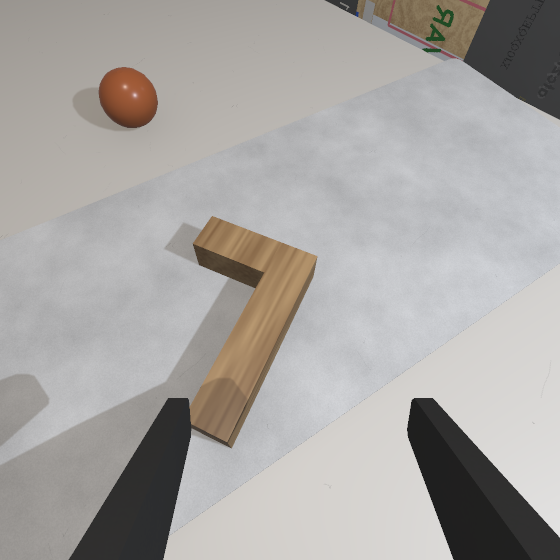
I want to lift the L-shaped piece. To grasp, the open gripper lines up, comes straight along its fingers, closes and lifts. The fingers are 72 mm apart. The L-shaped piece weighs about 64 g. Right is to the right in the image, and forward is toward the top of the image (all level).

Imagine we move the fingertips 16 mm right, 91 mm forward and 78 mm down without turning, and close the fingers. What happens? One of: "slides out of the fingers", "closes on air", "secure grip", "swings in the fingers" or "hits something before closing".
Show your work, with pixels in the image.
Open fingertips: (255, 286) and (370, 287)
Their height above the table: 15 mm
Way in: a finger hits the L-shaped piece at (253, 314).
Answer: hits something before closing

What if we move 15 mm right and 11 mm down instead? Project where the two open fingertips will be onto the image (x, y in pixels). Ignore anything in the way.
(237, 421) and (440, 420)

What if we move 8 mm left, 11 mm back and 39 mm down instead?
(185, 462) and (364, 461)

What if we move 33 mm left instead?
(88, 414) and (310, 414)

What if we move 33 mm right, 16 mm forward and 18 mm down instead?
(288, 380) and (470, 381)
